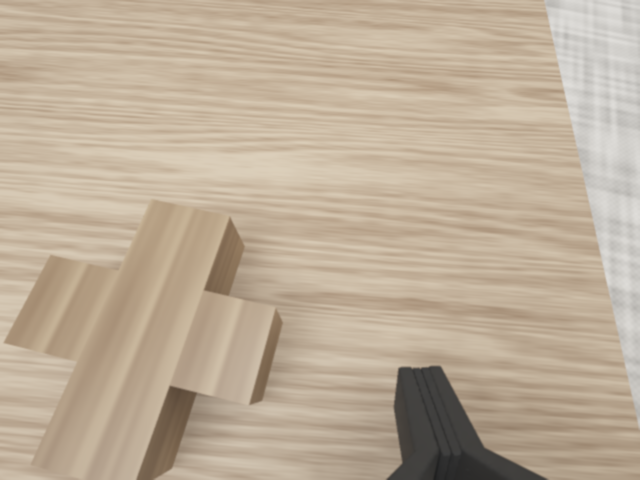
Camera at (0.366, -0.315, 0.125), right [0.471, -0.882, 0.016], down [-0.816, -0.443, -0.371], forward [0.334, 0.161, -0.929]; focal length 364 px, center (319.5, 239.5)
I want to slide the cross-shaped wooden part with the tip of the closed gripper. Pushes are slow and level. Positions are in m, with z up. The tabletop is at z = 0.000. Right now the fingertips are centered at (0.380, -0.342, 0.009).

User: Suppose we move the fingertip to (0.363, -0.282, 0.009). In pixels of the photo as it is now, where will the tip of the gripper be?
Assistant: (213, 343)

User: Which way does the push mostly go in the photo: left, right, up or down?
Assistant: left

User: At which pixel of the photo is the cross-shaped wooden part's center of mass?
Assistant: (161, 331)

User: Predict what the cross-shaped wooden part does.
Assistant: It slides along with almost no turn.

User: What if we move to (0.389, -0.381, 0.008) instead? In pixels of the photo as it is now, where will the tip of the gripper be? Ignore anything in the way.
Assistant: (551, 428)

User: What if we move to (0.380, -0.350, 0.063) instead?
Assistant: (556, 417)

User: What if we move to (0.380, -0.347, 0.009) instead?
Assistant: (433, 397)

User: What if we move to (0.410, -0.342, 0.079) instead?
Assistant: (621, 196)

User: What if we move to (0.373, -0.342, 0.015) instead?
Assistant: (411, 413)
